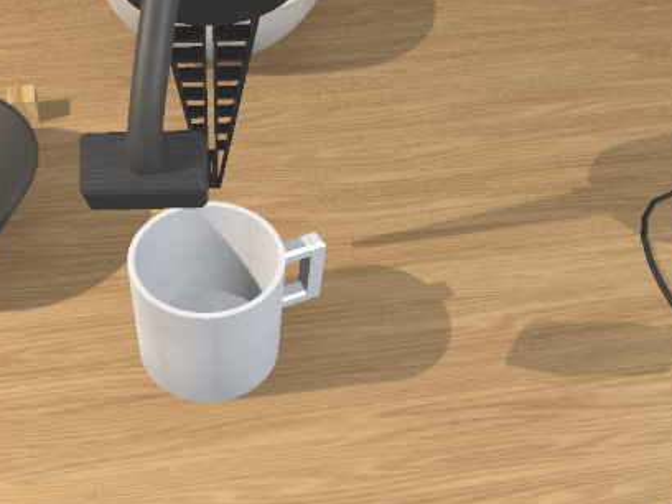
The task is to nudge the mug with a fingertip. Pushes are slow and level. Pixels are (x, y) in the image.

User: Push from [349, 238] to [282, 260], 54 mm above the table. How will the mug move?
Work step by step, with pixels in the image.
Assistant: In the image, it goes mostly left.
The center of mass is at [217, 307]. Projected to the push's height, it's at [217, 282].
The push's line passes through the center of mass.
Pushing left, through the center of mass, slides it with almost no turn.
Answer: It slides along with almost no turn.
